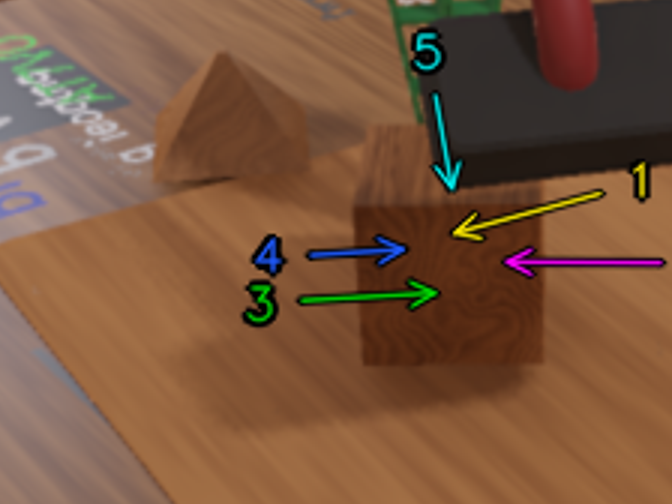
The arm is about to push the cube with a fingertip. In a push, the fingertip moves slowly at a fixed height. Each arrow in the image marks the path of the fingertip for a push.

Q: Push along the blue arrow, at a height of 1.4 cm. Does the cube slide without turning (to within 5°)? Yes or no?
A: No

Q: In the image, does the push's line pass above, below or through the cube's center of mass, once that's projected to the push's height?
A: Above it

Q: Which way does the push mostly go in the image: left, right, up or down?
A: right
